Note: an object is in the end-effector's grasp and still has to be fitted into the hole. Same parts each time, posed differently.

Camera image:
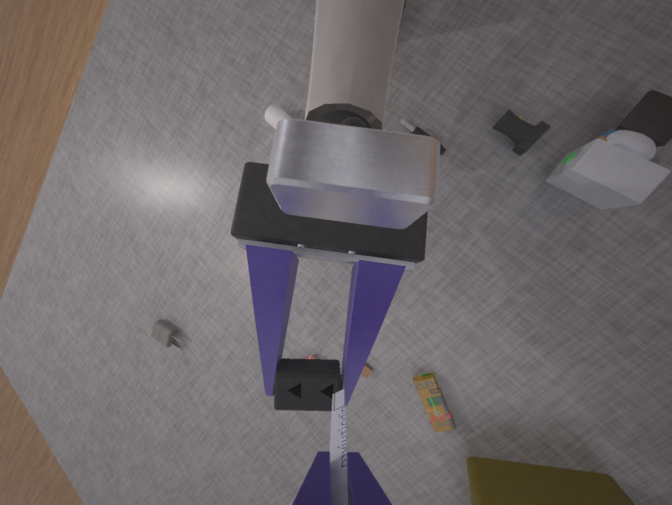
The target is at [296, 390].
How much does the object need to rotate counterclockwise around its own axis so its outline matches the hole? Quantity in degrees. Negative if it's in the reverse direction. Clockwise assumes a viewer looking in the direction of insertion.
0
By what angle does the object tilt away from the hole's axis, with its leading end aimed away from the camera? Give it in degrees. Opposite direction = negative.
0
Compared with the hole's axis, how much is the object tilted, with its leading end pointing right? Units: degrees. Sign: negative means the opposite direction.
3
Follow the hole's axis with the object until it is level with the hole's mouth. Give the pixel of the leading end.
[339, 384]

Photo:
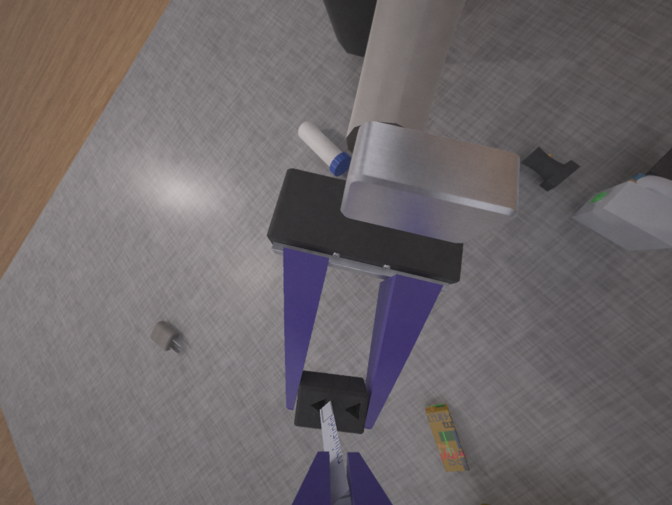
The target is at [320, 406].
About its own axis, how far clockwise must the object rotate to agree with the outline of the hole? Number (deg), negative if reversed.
15
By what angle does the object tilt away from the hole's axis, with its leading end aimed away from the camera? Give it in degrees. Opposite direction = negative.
6
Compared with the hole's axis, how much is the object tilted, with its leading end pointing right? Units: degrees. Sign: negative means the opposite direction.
-5
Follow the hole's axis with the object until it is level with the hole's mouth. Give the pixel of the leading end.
[327, 407]

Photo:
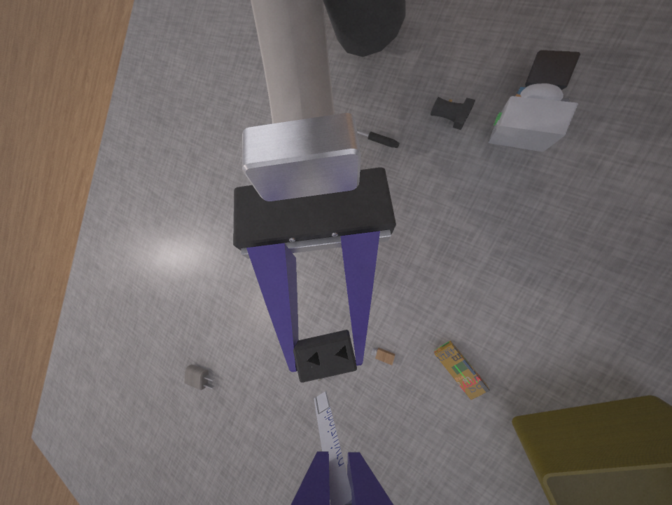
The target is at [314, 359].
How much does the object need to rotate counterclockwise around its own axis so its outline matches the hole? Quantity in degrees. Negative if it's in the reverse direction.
15
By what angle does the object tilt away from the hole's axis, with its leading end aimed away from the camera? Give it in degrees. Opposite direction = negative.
-3
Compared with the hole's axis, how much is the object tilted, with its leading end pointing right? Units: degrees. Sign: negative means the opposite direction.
-12
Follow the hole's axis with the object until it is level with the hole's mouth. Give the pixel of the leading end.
[324, 375]

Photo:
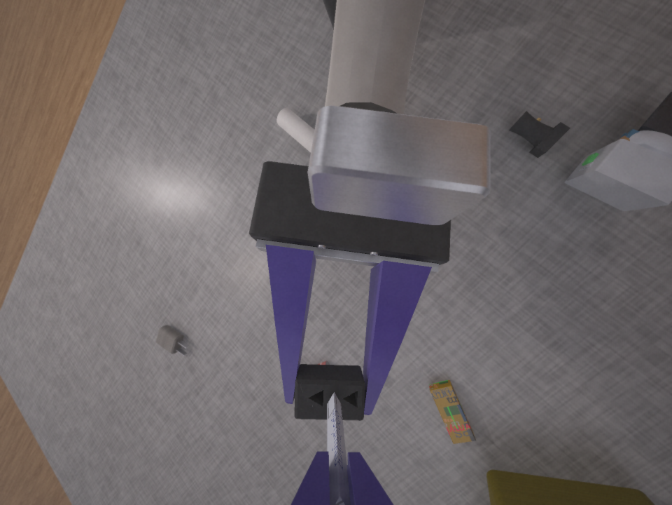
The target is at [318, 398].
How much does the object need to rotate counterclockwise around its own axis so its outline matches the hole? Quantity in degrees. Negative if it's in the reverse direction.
-32
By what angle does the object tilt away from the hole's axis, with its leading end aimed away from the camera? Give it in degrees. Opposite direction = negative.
3
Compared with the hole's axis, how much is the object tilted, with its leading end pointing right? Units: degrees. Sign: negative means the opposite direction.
0
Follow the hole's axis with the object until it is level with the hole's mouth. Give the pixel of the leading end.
[334, 397]

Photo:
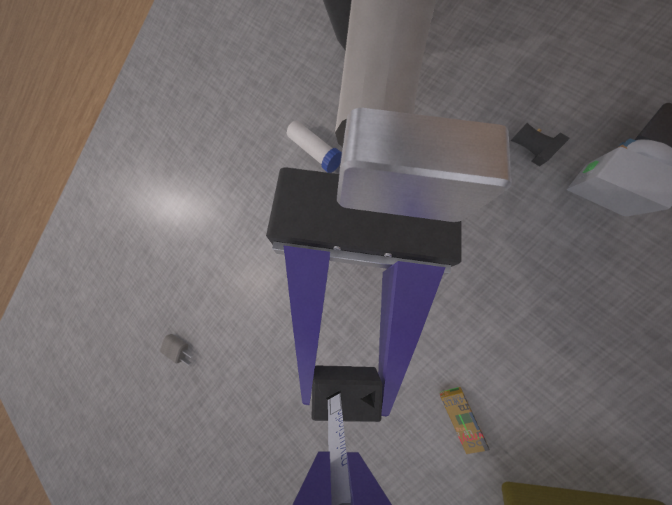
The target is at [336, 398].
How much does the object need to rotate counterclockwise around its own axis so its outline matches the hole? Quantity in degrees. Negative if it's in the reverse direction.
0
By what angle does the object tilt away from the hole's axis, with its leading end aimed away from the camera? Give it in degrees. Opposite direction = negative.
0
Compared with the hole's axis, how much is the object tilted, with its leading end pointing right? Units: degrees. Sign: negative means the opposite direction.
0
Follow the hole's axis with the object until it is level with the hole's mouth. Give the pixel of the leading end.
[336, 398]
